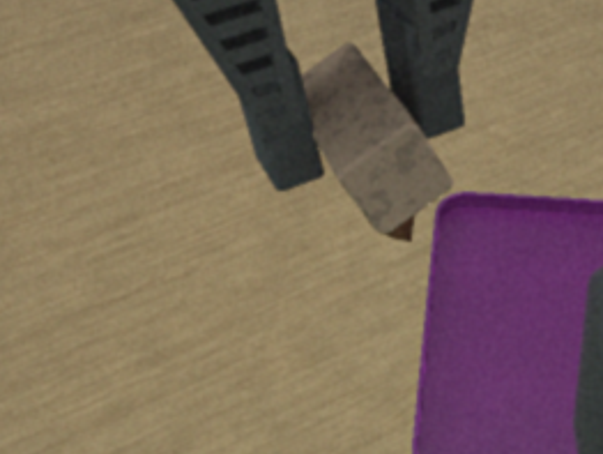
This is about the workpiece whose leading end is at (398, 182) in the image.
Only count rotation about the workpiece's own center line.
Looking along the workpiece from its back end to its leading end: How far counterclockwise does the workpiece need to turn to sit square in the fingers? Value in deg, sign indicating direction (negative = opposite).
20
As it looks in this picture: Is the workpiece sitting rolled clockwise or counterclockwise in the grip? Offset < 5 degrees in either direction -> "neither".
Counterclockwise
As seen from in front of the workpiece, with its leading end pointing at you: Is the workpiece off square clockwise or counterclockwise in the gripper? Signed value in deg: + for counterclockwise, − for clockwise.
20
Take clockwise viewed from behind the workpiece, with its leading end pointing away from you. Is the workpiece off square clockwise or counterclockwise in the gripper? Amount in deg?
20 degrees clockwise
